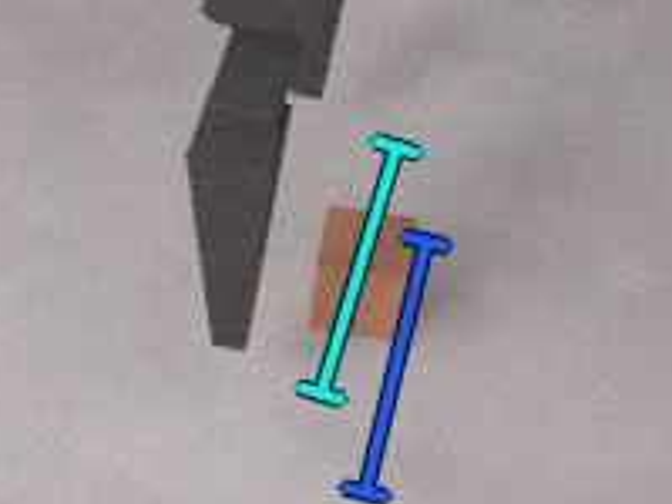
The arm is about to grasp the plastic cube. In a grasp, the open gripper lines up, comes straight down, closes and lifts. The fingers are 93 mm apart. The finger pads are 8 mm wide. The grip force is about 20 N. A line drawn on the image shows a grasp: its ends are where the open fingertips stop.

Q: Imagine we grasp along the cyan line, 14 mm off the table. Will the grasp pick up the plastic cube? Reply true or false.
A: true
